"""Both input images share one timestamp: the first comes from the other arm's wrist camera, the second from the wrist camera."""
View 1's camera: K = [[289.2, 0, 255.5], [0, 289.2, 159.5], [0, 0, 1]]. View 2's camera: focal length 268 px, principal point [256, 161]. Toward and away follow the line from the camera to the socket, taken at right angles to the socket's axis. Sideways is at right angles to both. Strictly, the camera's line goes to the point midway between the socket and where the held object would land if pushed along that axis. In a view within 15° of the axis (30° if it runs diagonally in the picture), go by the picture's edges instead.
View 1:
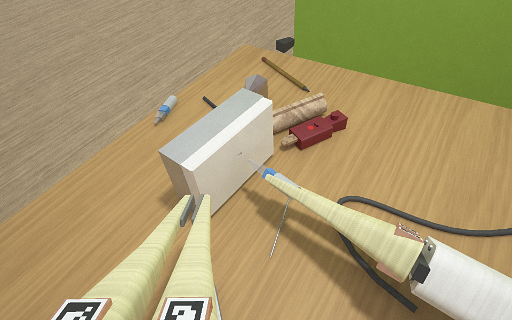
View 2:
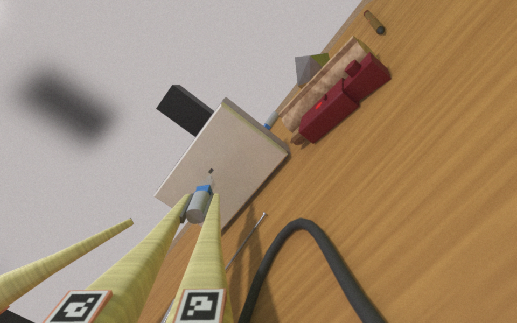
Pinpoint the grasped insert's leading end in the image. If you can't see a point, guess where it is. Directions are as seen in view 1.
[249, 160]
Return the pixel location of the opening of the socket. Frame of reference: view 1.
[240, 154]
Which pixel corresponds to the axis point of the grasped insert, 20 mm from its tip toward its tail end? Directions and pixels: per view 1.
[264, 170]
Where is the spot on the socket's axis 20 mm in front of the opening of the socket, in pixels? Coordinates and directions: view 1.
[256, 163]
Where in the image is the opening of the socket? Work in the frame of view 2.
[211, 171]
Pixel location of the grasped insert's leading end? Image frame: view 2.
[210, 176]
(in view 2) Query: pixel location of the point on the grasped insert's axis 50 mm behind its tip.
[197, 210]
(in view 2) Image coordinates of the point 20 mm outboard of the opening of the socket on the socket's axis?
[207, 179]
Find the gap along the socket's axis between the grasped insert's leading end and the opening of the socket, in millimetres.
11.2 mm
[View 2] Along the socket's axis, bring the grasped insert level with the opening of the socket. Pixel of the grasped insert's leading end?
[212, 171]
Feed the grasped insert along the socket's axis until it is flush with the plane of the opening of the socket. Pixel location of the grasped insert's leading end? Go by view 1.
[240, 155]
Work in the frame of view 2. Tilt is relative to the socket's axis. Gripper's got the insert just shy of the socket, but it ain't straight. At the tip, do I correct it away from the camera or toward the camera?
Away
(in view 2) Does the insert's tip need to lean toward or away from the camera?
It needs to lean away from the camera.
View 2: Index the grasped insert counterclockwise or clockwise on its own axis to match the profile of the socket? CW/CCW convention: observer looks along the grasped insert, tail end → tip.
counterclockwise
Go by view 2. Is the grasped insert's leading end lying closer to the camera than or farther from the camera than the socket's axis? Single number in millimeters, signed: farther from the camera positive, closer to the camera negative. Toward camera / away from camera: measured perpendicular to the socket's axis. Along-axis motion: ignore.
0.2
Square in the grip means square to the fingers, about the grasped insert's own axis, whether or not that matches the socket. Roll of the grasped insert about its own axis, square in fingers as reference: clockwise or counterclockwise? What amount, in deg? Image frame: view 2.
Can't tell exactly from this view: somewhere between 16° clockwise and 35° counterclockwise. A closer look or another angle would help.
